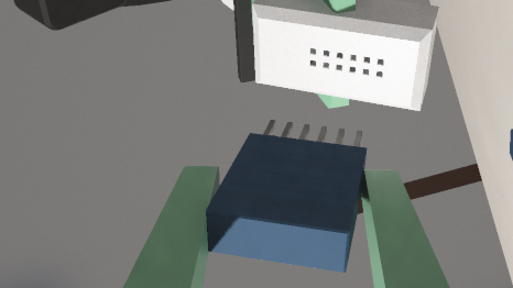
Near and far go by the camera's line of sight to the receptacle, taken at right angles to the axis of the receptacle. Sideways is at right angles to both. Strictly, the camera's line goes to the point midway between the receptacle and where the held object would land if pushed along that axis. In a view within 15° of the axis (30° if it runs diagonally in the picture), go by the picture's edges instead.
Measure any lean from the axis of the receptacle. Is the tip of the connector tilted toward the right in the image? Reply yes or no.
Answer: no
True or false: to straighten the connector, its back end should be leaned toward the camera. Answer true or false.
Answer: false
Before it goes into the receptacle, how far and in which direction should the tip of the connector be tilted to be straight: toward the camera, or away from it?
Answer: 10° toward the camera
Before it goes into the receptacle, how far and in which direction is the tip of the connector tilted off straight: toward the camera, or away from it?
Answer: 10° away from the camera
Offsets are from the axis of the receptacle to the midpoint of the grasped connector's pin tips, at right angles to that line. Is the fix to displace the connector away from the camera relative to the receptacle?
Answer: Yes
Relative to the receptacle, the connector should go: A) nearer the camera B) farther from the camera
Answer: B
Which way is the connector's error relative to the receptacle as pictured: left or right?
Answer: Right
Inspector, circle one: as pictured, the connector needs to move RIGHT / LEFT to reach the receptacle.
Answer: Left
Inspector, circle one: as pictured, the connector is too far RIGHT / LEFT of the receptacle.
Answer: Right
